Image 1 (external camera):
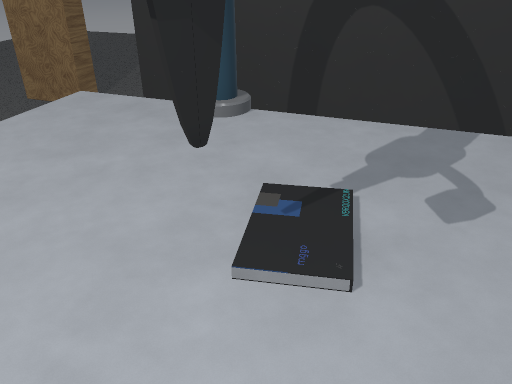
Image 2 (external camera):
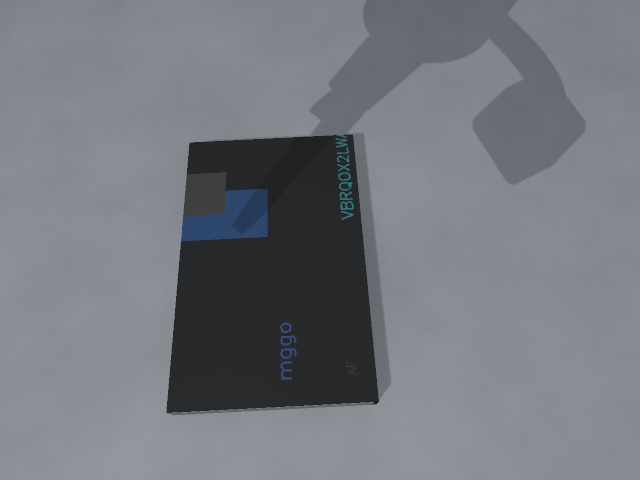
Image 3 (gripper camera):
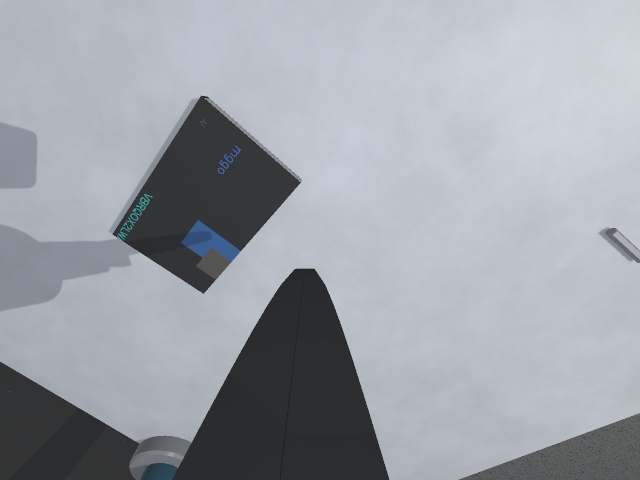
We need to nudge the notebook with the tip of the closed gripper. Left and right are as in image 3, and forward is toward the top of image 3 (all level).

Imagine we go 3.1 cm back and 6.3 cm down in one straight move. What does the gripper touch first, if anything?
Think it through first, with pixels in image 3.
Path of the gripper's tip: [305, 272] to [310, 264]
Height above the table: 9.8 cm to 3.4 cm
Nothing is in the way.
Answer: Nothing
